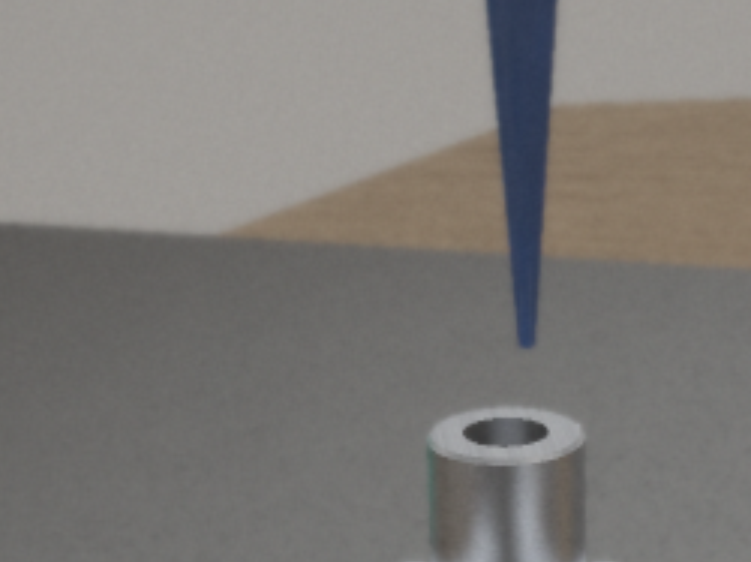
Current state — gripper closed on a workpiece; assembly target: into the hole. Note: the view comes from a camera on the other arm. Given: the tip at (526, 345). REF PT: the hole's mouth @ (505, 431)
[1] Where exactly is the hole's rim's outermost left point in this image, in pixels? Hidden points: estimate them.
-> (462, 432)

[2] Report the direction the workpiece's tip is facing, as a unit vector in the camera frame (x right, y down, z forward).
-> [0.02, 0.96, 0.29]

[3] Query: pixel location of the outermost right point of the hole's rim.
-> (548, 431)

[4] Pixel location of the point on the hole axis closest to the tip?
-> (503, 318)

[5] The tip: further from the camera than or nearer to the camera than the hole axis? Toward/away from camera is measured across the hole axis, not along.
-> Nearer

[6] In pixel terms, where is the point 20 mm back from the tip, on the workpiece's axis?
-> (522, 65)
